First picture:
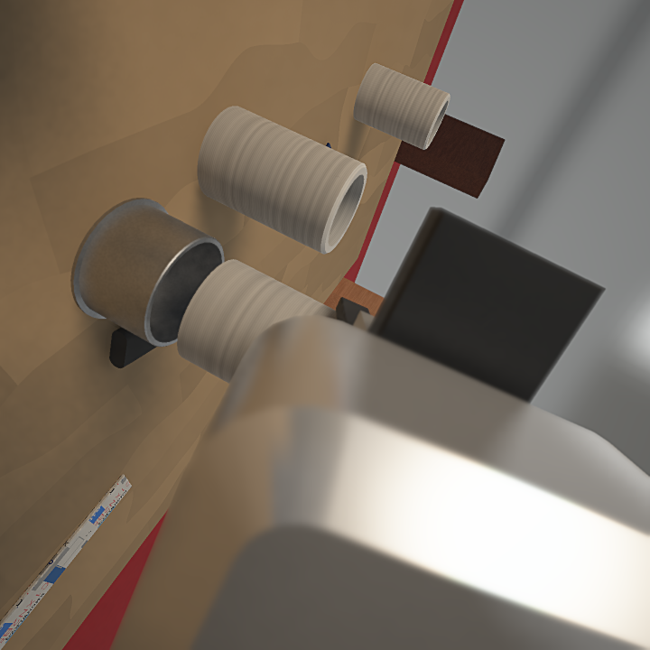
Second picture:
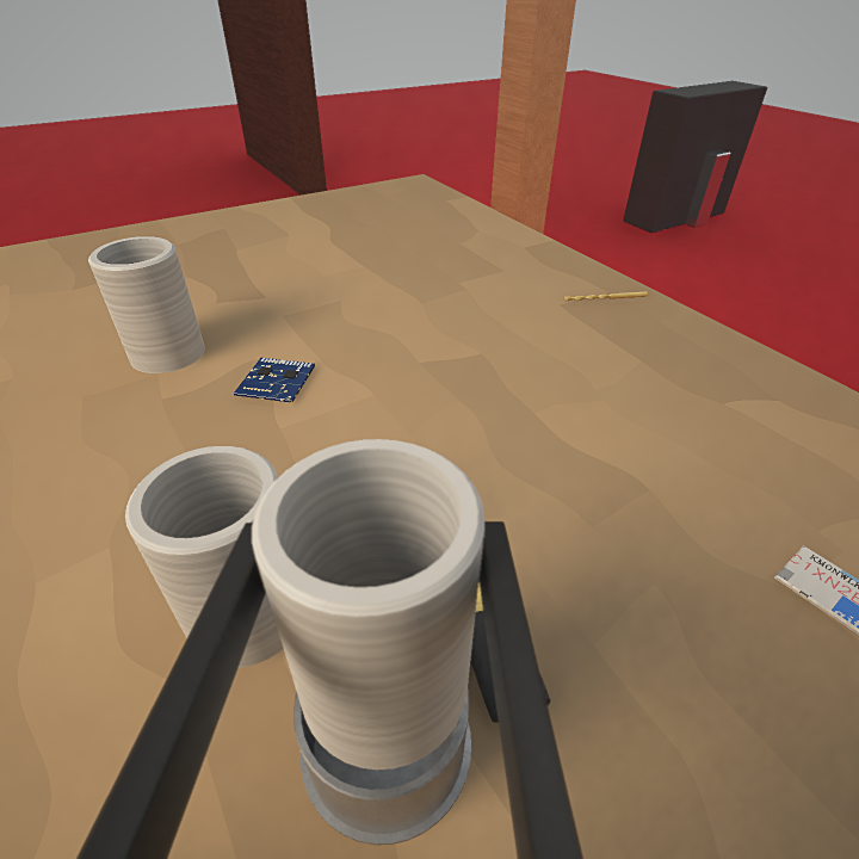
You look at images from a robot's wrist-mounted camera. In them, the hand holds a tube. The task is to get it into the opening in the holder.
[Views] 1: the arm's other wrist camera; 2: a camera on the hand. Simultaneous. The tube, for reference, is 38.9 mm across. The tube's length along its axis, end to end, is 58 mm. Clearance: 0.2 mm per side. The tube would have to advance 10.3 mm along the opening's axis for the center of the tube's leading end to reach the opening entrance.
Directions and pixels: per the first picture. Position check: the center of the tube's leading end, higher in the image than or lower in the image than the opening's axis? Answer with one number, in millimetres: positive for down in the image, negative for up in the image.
1.0
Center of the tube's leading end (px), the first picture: [212, 309]
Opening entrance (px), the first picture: [189, 293]
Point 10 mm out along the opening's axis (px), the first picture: [212, 306]
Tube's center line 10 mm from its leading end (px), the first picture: [237, 322]
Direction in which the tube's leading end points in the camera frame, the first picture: [-0.88, -0.46, 0.12]
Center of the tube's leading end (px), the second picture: [384, 678]
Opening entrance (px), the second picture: [381, 698]
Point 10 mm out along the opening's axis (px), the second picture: [379, 679]
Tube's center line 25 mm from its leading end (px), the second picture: [379, 618]
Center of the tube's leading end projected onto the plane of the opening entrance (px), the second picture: [386, 697]
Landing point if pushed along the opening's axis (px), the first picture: [188, 296]
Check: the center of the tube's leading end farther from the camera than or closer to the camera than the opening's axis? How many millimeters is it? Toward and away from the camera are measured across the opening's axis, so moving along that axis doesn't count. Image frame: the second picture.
0.0 mm
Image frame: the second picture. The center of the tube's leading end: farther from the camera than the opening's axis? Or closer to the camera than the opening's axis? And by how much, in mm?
0.0 mm
